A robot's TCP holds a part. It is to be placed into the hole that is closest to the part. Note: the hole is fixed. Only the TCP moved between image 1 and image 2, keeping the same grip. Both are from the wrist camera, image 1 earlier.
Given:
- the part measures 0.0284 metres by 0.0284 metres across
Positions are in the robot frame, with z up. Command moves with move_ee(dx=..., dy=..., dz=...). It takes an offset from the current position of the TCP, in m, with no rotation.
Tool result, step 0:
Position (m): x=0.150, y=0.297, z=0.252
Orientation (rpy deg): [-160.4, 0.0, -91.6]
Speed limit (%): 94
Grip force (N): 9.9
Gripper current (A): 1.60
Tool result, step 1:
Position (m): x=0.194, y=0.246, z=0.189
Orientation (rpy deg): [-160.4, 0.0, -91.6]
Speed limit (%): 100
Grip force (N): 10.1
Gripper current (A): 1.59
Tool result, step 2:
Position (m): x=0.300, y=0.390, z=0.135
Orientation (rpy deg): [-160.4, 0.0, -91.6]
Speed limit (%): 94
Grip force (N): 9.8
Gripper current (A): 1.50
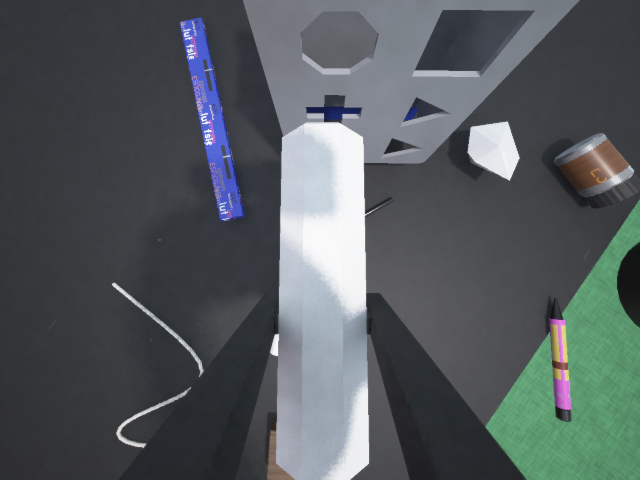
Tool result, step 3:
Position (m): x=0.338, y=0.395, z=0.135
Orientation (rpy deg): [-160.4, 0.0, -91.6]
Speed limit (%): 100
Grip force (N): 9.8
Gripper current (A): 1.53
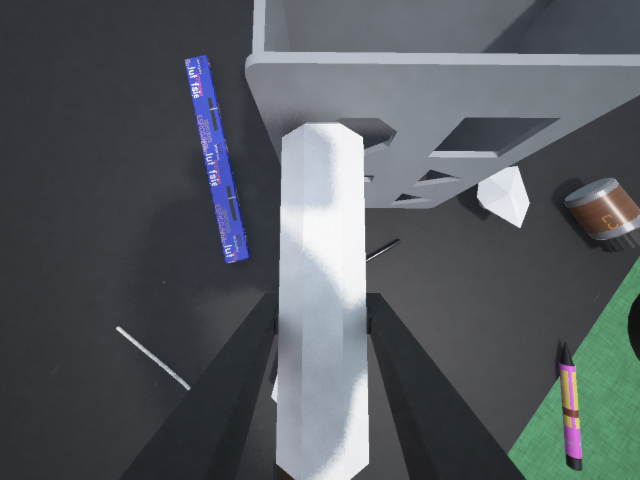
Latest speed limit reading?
100%
